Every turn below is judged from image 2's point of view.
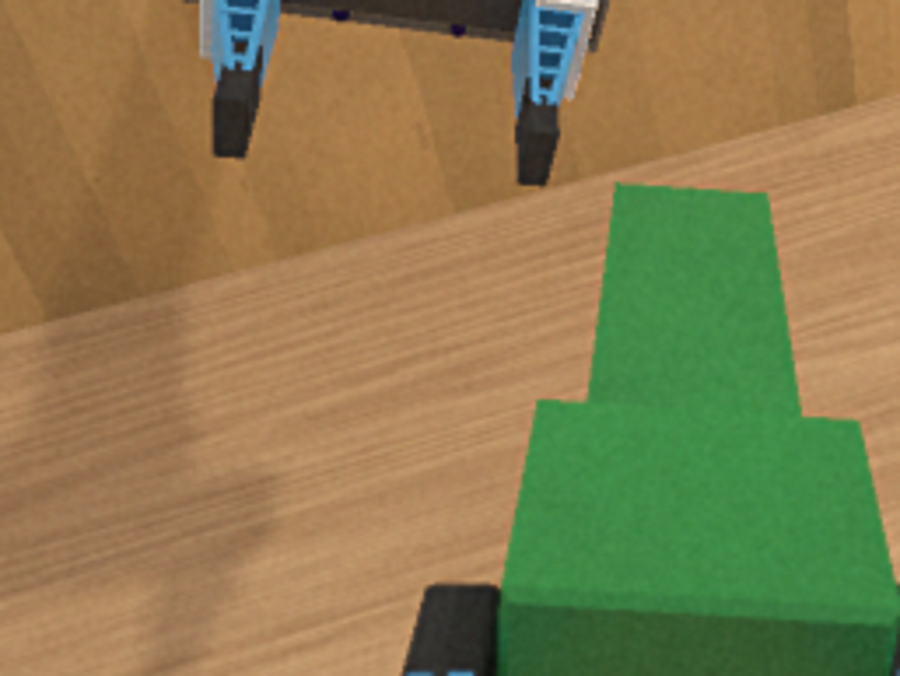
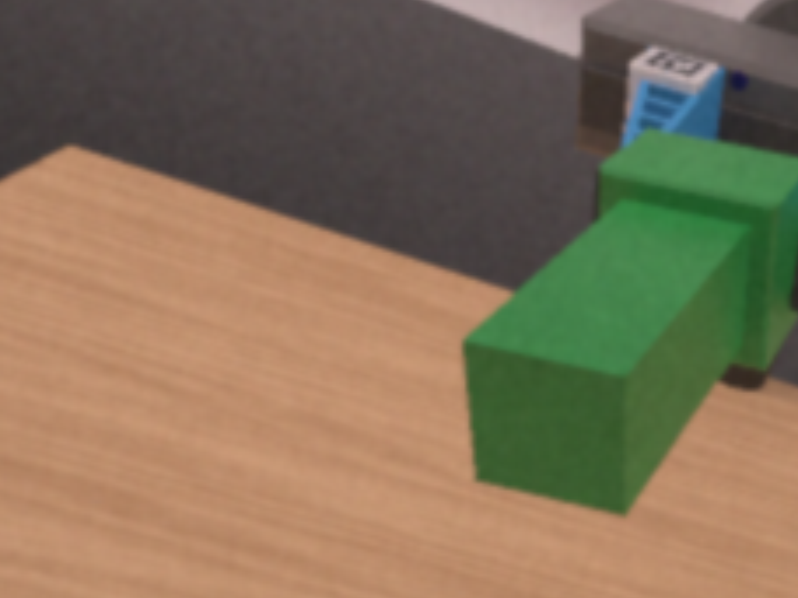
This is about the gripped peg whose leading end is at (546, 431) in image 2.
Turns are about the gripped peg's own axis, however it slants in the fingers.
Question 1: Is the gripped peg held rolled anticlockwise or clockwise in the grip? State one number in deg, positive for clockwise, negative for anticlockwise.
-5
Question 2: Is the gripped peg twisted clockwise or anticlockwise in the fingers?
Anticlockwise
